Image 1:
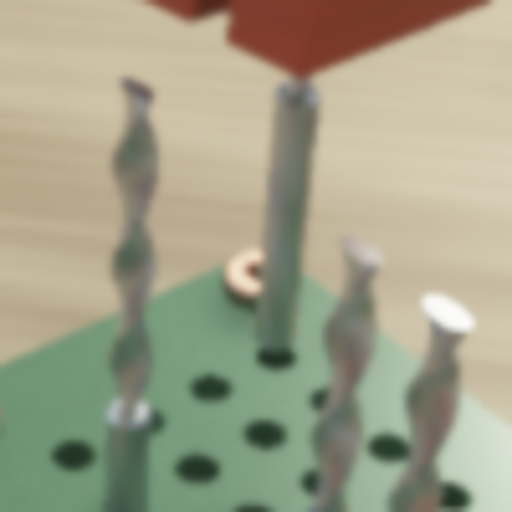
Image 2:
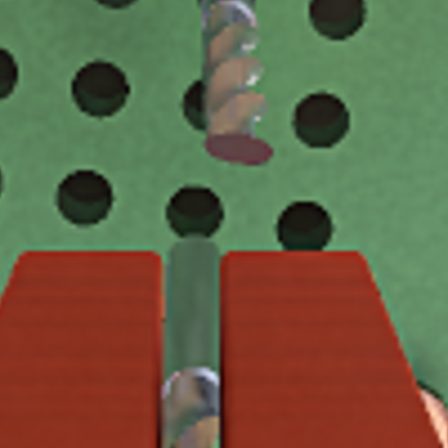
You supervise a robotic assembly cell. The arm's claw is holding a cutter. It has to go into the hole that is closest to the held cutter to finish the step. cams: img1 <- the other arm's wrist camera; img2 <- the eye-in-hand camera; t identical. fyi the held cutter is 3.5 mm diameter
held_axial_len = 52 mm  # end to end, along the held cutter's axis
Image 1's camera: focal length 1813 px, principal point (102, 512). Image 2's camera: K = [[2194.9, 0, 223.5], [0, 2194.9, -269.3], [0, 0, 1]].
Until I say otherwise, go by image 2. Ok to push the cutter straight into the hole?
Yes. It's lined up and straight, so push it straight in.
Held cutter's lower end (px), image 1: (274, 340)
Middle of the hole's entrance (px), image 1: (265, 434)
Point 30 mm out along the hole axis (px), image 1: (294, 132)
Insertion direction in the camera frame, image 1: [-0.01, 0.71, 0.70]
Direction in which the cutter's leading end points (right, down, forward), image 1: [-0.01, 0.71, 0.70]
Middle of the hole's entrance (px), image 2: (194, 213)
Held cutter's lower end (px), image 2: (194, 260)
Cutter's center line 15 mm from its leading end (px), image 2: (194, 345)
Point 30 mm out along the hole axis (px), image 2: (194, 376)
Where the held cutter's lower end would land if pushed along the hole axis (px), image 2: (194, 212)
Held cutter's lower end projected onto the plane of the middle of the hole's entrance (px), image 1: (265, 434)
